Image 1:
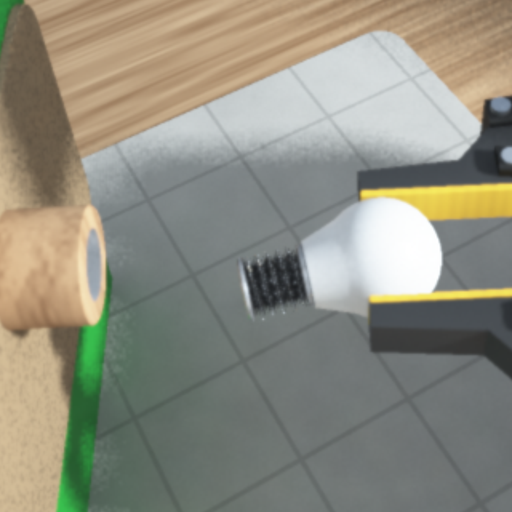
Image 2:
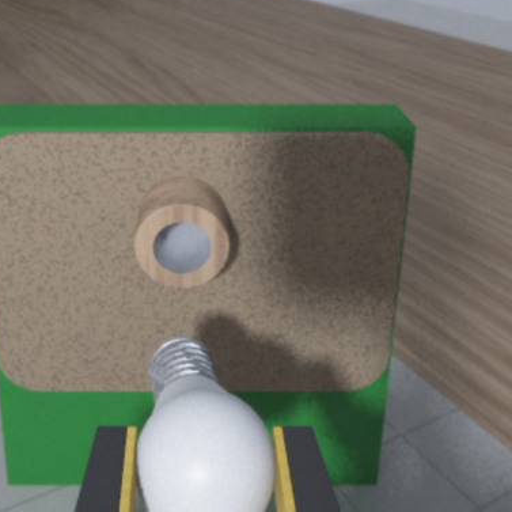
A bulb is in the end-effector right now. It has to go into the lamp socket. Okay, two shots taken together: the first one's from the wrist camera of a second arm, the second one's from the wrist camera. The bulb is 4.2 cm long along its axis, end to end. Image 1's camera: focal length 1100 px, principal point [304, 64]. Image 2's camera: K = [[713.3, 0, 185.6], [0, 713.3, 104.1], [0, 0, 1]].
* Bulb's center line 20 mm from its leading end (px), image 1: [335, 268]
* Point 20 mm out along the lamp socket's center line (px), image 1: [192, 258]
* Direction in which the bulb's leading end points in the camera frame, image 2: [-0.16, -0.26, 0.95]
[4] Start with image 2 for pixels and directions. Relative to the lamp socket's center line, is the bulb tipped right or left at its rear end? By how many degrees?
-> 9° right
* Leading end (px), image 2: [180, 363]
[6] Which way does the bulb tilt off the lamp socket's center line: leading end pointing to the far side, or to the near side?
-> Far side
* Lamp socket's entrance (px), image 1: [94, 264]
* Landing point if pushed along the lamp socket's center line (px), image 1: [104, 297]
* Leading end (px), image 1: [243, 289]
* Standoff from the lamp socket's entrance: 29.2 mm
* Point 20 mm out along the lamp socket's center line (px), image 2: [181, 293]
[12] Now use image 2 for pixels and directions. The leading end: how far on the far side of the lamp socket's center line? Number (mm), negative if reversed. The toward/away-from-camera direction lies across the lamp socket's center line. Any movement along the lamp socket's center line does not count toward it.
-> 11.8
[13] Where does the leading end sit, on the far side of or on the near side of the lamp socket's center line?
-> Far side
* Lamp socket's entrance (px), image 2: [181, 248]
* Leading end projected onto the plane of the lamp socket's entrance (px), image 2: [181, 288]
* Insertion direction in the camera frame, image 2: [0.00, -0.32, 0.95]
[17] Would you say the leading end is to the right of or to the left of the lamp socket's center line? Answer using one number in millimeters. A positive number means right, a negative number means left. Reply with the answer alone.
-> -0.1
